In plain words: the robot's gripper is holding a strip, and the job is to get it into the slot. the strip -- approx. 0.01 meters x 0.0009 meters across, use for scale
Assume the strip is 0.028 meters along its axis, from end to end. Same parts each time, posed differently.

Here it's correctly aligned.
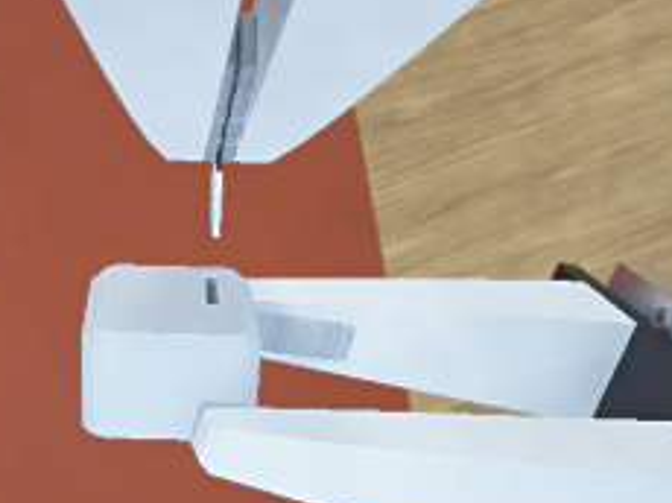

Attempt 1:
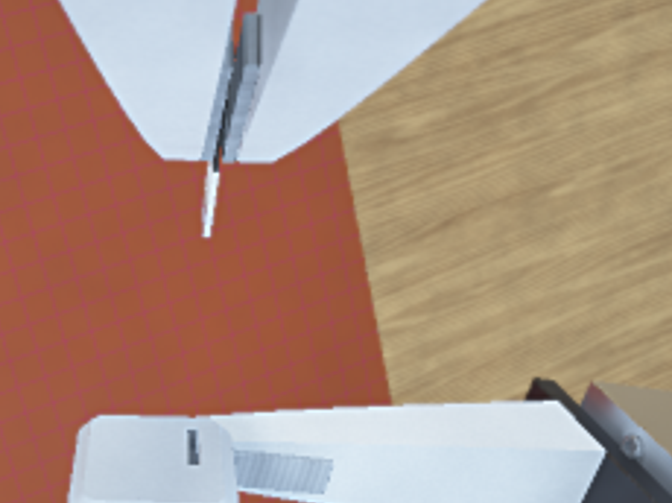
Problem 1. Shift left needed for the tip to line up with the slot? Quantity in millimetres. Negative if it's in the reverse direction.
0.3

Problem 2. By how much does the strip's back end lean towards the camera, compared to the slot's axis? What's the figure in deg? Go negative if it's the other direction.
0

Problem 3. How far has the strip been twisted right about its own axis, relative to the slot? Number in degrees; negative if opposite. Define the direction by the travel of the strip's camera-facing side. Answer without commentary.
0

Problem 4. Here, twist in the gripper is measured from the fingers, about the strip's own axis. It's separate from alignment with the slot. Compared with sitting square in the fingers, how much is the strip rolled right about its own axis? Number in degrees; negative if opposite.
0
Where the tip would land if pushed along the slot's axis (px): [195, 434]
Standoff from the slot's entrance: 37.0 mm

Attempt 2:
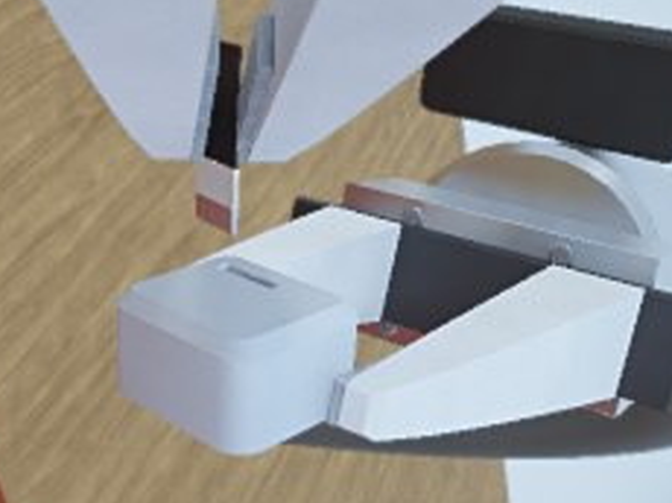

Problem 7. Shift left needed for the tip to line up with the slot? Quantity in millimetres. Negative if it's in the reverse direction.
-5.1

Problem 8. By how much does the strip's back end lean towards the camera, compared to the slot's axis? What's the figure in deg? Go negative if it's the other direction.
0

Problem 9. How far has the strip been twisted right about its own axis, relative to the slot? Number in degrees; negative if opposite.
-11

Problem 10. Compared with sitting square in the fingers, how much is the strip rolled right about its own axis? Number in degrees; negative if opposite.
31
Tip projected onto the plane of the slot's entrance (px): [214, 265]
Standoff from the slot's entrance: 6.5 mm

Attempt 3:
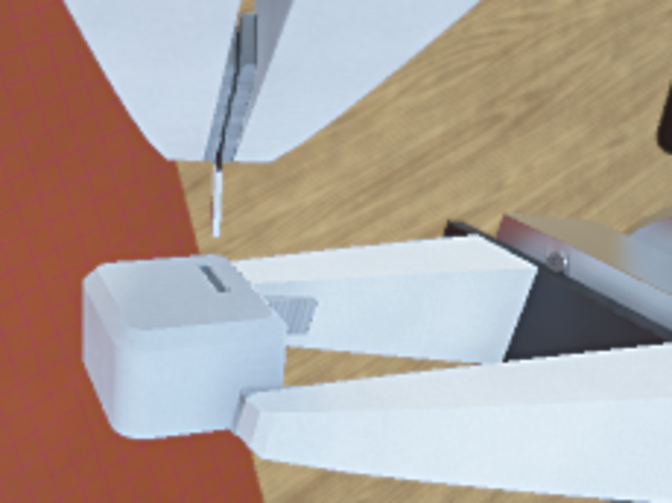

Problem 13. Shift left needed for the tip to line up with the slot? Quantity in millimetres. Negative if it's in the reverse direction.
-0.2

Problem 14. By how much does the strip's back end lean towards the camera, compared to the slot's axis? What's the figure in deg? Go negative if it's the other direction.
0

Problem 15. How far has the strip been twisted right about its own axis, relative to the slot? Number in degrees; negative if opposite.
-16

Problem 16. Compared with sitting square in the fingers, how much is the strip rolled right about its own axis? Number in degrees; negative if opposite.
0
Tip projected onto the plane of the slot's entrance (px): [211, 277]
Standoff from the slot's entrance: 8.5 mm
